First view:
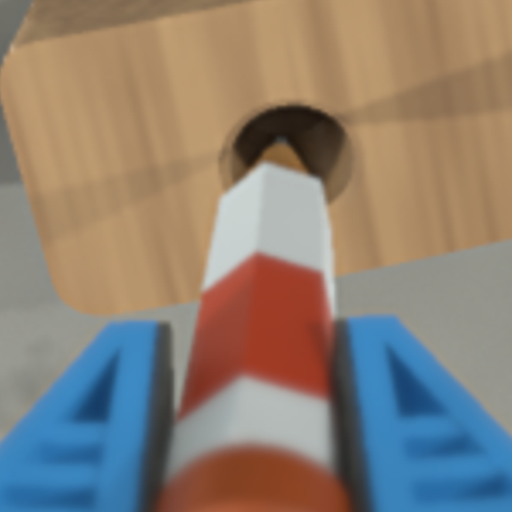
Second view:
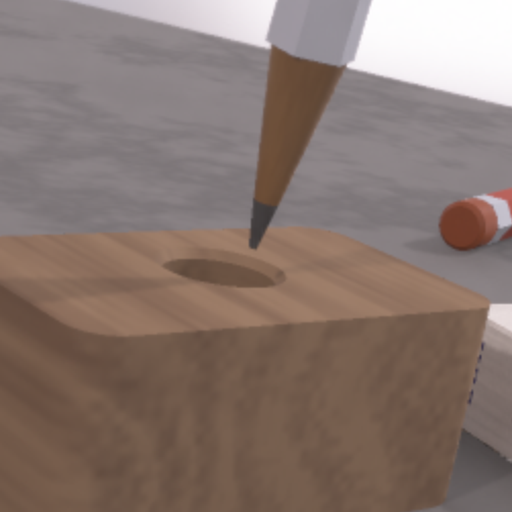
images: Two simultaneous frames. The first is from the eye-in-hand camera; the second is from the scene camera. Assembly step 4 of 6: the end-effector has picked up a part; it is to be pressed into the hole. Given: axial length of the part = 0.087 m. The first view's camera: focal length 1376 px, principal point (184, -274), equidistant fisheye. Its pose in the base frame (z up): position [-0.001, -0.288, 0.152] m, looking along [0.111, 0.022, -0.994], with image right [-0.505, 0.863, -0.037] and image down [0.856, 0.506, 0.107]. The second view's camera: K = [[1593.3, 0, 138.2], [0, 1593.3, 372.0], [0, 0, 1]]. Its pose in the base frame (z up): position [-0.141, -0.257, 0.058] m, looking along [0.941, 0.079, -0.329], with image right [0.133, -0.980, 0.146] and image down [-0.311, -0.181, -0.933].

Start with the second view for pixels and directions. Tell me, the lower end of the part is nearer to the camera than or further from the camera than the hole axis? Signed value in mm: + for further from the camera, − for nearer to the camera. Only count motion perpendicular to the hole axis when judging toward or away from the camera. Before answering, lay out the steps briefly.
The second view: leading end at (252, 247), hole at (220, 266)
The first view: leading end at (280, 142), hole at (292, 165)
Let g be the gap along the axis, d the offset away from the second view's camera, and s the offset to the right in the second view
s ≈ 3.6 mm
In the second view it looks 3.0 mm out along the axis: 0.97 g + 0.26 d = 3.0
In the first view it looks -2.8 mm out along the axis: 0.41 g + 0.75 d - 0.51 s = -2.8
Solving: g = 4.0 mm, d = -3.5 mm
Answer: -3.5

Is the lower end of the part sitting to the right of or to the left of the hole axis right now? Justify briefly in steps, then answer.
Leading end at (252, 247), hole at (220, 266)
Gap along the axis ≈ 4.0 mm
Pushed straight in, it lands at (247, 278)
Its miss has a component of 29.0 px to the right
Scale that way ≈ 8.07 px/mm
Offset = 29.0 / 8.07 = 3.6 mm
Answer: Right

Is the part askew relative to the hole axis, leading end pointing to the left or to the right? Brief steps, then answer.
Leading end at (252, 247)
20 mm back along its center line: (298, 91)
If it were straight, that would be at (281, 85)
The difference has a component of 17.3 px to the right
At about 8.52 px/mm, that's 17.3 / 8.52 = 2.0 mm
Its rear end leans asin(2.0 / 20) = 6° that way, so its leading end points to the left
Answer: Left

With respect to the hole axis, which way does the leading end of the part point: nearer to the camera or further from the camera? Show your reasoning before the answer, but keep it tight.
If it were straight, the part would be seen about 76° from end-on
It's seen about 71° from end-on
Its rear end leans 76 - 71 = 5° nearer to the camera, so its leading end points further from the camera
Answer: Further
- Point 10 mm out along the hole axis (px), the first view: (295, 203)
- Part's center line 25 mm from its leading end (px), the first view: (276, 216)
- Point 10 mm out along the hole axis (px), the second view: (233, 189)
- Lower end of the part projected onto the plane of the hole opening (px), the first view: (279, 128)

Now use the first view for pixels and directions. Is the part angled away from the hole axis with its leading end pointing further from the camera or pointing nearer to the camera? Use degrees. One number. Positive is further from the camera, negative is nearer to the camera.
7

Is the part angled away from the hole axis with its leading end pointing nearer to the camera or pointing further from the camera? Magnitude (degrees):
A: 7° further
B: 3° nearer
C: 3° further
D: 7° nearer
A

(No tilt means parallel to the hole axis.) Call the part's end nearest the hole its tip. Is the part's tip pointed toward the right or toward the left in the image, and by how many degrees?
Toward the right, 2°

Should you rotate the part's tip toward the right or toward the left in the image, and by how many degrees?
Toward the left, 2°
